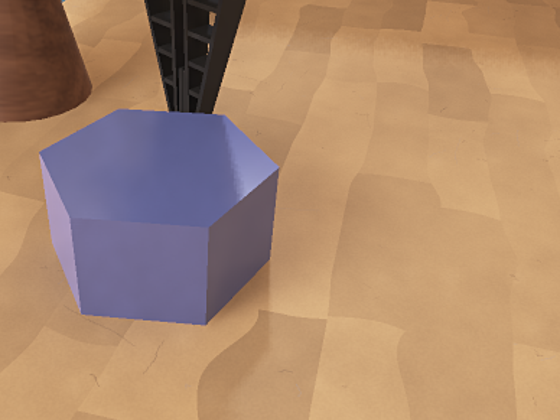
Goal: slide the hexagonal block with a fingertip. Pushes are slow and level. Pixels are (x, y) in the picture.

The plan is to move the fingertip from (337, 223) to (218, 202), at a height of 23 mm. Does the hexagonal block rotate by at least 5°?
No
